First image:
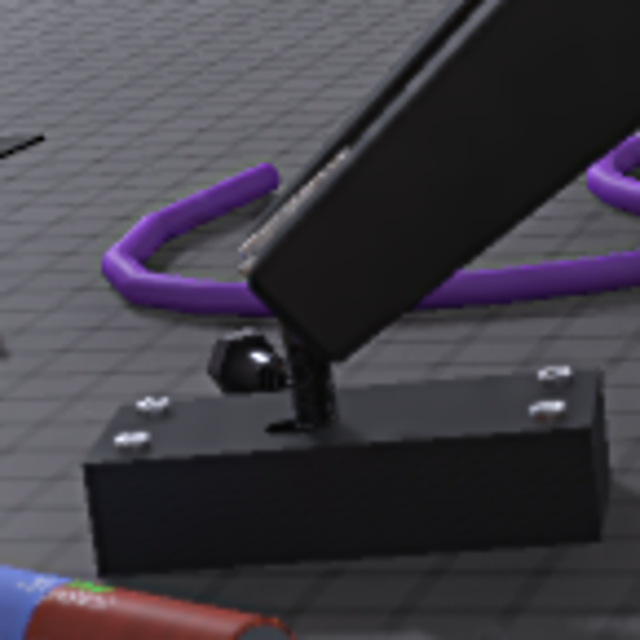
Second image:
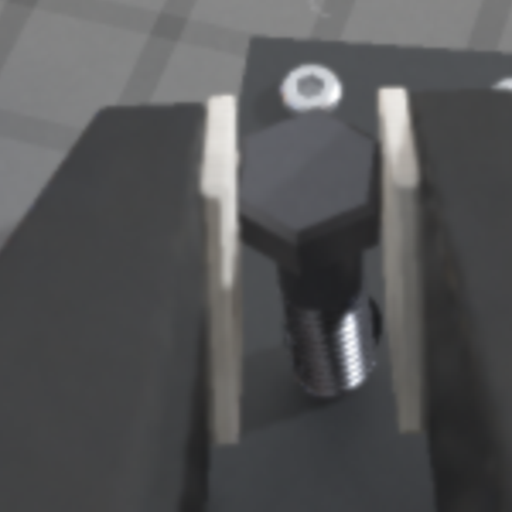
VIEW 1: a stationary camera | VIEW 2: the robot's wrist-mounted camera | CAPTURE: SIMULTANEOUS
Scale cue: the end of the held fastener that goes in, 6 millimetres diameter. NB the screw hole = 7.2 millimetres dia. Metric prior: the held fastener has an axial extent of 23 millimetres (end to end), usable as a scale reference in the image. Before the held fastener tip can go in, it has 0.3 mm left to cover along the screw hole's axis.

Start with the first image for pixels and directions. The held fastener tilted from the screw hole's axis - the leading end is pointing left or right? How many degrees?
1 degree right
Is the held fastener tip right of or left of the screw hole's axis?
Right
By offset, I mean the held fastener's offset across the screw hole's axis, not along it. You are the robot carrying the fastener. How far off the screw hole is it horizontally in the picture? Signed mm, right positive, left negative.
+3.0 mm
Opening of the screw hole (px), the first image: (293, 426)
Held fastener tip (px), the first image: (316, 421)
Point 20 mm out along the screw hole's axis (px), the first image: (274, 272)
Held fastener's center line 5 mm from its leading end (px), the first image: (311, 384)
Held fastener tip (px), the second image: (333, 362)
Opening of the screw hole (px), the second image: (332, 326)
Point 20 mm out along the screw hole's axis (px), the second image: (320, 162)
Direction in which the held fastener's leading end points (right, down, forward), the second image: [0.03, 0.73, 0.68]
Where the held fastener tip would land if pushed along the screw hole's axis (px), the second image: (333, 364)
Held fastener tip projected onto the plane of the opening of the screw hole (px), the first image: (317, 424)
